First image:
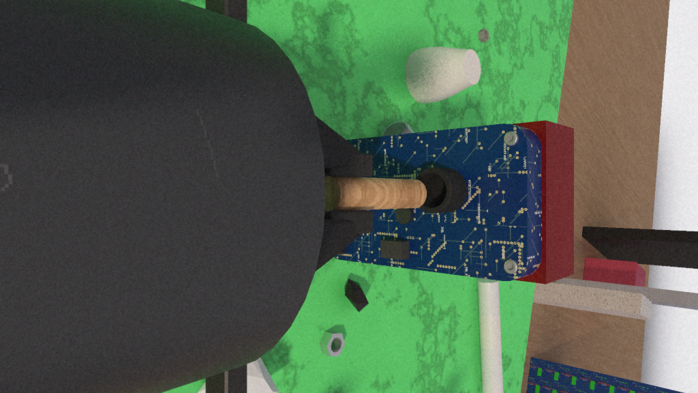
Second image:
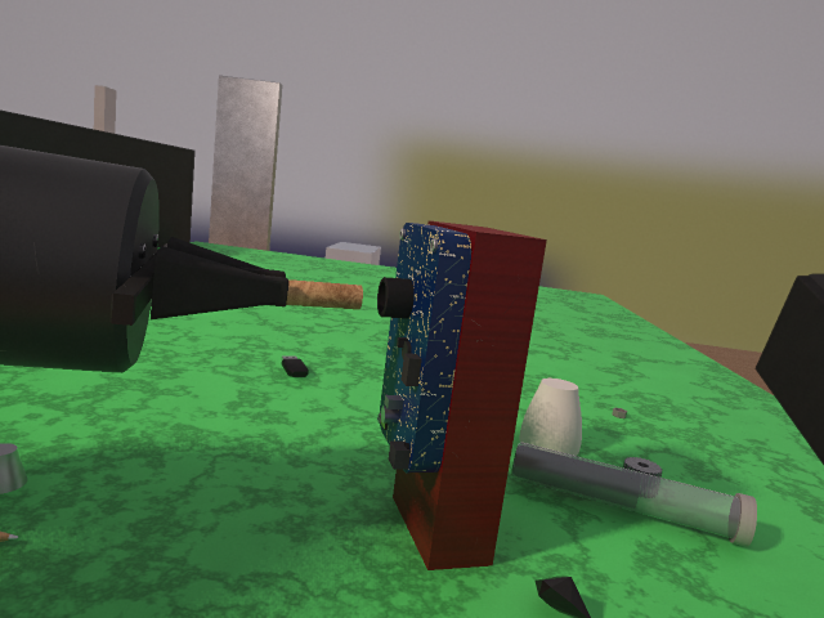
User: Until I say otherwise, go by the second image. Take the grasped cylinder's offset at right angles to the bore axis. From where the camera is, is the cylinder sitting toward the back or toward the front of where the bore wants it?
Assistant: front
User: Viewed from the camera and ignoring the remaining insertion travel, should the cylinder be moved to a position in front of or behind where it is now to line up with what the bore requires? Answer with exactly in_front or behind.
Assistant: behind
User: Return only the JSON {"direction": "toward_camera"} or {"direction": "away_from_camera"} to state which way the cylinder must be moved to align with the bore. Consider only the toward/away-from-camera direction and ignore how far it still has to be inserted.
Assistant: {"direction": "away_from_camera"}
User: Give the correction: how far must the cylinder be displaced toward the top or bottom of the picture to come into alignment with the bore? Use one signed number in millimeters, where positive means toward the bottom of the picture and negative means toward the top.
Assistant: -0.8 mm
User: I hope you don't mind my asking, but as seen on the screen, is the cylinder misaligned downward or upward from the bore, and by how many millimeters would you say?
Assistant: Downward, 0.8 mm
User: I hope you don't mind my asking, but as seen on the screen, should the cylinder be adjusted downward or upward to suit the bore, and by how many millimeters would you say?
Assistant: Upward, 0.8 mm
